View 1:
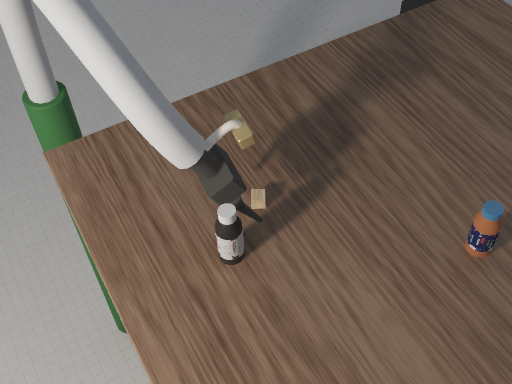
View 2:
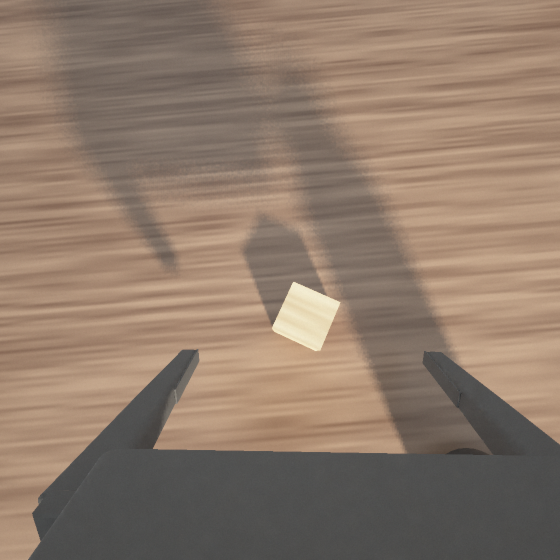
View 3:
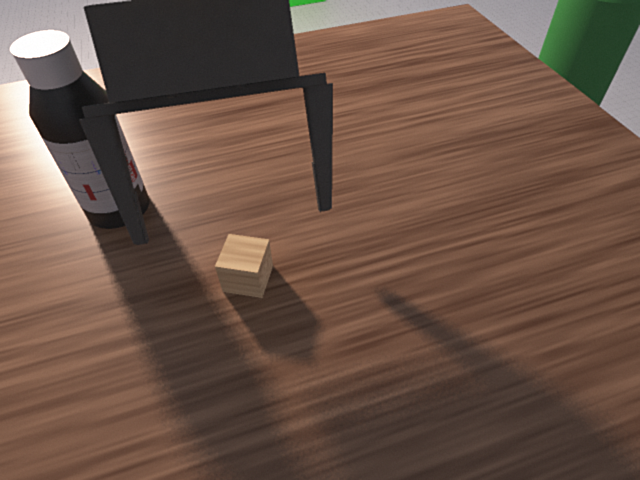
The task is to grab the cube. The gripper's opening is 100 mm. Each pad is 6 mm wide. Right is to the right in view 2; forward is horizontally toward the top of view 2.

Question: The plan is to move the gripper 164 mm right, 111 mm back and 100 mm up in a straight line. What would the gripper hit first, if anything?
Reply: The bottle
